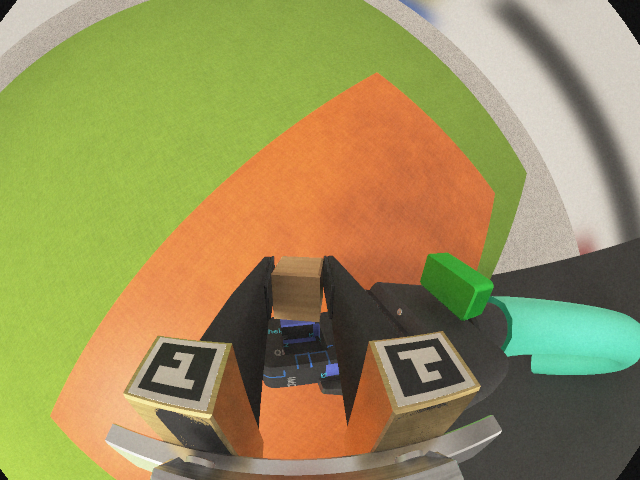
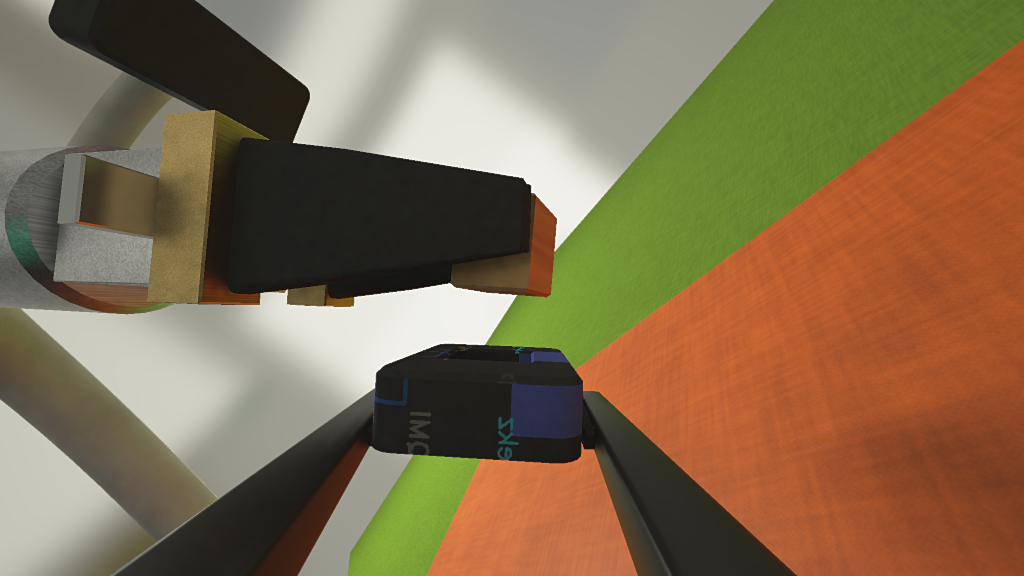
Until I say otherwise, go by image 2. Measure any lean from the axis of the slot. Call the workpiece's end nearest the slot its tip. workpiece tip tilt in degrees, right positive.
-3
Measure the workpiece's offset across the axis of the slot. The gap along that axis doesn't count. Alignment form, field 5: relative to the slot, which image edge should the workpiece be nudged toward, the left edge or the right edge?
Left edge
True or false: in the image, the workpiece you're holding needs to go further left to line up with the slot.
True
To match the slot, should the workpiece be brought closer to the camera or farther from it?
Closer
